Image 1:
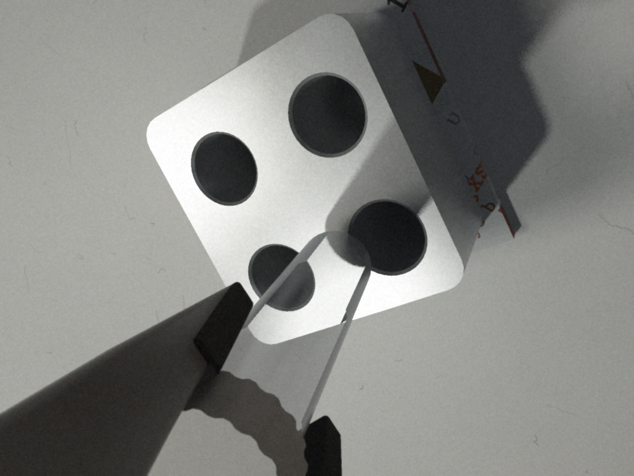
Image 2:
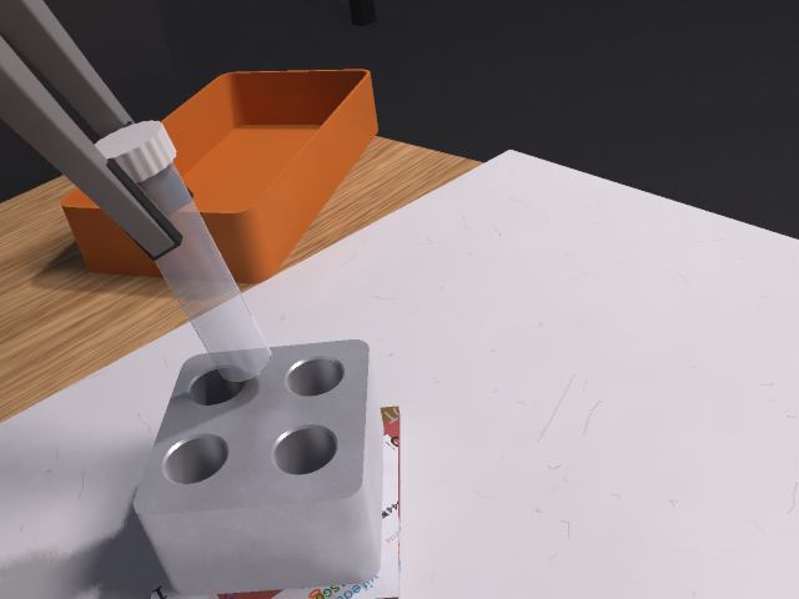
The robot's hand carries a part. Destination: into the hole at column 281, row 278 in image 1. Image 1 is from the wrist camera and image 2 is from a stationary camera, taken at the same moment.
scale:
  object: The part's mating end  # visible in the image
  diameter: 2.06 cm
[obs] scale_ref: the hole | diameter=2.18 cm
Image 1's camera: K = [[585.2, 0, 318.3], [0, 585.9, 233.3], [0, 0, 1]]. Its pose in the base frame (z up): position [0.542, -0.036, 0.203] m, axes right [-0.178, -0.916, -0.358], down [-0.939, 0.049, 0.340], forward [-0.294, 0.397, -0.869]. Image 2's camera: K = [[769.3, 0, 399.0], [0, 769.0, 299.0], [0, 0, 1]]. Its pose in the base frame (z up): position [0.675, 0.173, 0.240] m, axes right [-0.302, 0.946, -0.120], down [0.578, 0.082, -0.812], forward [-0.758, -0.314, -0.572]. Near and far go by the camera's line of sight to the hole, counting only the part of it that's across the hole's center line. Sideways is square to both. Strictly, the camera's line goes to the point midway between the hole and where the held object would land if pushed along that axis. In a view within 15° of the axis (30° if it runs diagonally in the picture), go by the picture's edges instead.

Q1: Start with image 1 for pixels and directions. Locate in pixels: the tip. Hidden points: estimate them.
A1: (336, 264)

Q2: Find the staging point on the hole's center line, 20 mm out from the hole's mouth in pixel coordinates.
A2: (252, 306)

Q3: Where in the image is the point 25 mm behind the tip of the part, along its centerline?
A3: (316, 296)

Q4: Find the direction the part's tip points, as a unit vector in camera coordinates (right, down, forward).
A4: [0.22, -0.26, 0.94]

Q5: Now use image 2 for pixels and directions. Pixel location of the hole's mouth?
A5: (314, 375)

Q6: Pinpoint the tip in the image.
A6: (247, 364)

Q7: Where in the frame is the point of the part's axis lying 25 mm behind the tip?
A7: (219, 314)

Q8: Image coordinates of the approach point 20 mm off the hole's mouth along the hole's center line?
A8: (304, 334)

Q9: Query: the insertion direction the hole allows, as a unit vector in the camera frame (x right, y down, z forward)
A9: [0.12, 0.81, 0.57]

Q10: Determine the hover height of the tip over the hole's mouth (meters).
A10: 0.008

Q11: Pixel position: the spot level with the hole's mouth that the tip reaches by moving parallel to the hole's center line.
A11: (252, 381)

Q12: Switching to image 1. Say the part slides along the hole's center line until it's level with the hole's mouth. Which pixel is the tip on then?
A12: (345, 253)

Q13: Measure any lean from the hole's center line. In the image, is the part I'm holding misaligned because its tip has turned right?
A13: No

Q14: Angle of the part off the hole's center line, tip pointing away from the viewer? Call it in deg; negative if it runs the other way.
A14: +9.4

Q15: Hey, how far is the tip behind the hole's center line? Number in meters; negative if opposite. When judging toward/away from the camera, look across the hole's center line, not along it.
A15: -0.023

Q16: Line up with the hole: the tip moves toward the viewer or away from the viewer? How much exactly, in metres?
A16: 0.023 m away

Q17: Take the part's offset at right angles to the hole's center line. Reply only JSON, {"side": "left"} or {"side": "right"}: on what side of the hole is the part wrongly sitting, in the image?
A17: {"side": "right"}

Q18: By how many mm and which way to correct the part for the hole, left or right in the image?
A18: 9 mm left
